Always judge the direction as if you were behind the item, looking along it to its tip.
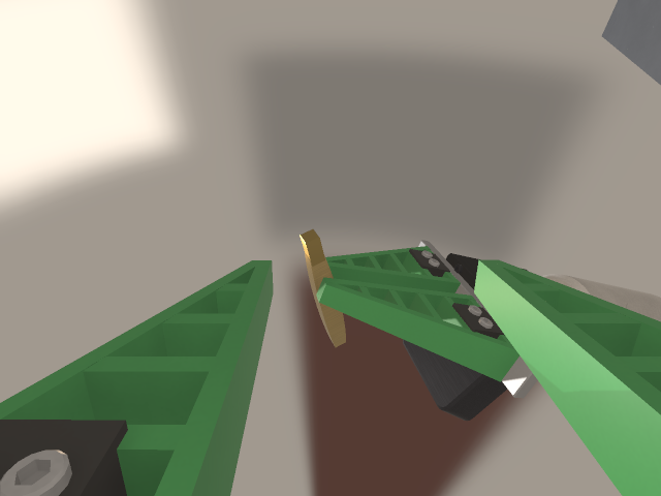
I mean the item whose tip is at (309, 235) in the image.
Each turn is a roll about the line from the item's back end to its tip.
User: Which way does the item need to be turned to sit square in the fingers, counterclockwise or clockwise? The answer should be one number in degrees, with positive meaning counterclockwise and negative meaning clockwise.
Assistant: 10
